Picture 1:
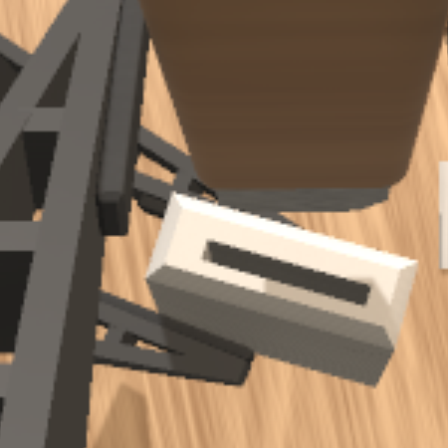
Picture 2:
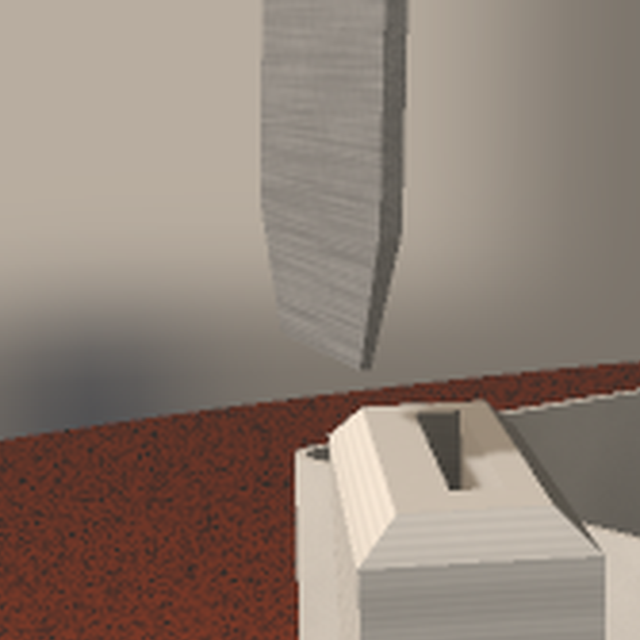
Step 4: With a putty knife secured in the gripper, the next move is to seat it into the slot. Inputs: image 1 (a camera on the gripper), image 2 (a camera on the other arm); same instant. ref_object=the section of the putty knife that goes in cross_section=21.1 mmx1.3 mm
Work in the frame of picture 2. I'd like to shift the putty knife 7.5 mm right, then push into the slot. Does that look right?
Not yet. Tilt the putty knife's rear end 3° left, pivoting on its tip. Roll it 17° clockwise, as seen from its rear end. Then make that move, and guide it straight in.
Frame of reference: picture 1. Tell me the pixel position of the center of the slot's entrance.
(286, 272)
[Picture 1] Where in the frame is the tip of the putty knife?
(303, 209)
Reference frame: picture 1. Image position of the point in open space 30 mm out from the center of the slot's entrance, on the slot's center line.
(288, 218)
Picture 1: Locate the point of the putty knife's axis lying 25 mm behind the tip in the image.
(302, 166)
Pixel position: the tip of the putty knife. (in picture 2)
(323, 350)
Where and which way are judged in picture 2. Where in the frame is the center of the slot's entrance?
(455, 446)
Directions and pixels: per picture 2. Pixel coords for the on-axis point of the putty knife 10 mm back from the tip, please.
(325, 180)
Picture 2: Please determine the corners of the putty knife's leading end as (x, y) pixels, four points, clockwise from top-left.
(281, 333), (291, 332), (370, 369), (359, 370)
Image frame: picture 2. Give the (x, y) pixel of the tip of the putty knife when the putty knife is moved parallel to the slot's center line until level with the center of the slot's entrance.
(328, 453)
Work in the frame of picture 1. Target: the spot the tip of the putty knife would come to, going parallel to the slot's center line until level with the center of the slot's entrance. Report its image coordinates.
(302, 221)
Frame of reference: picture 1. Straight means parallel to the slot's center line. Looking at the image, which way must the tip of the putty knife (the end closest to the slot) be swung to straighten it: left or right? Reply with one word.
left
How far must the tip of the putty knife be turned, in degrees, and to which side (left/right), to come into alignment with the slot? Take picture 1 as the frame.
2 degrees, left
